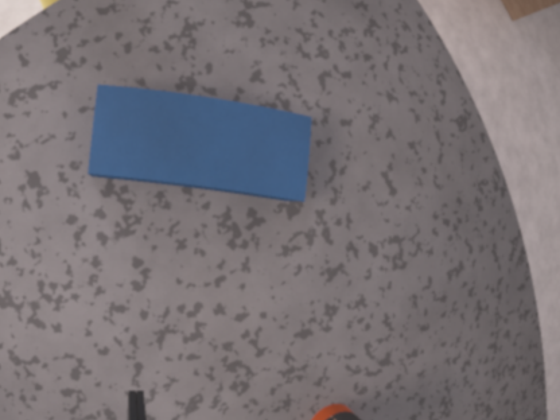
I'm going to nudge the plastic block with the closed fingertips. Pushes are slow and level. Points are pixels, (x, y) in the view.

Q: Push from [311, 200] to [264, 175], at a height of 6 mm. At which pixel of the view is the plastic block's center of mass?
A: [201, 144]

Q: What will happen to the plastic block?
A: It slides along with almost no turn.
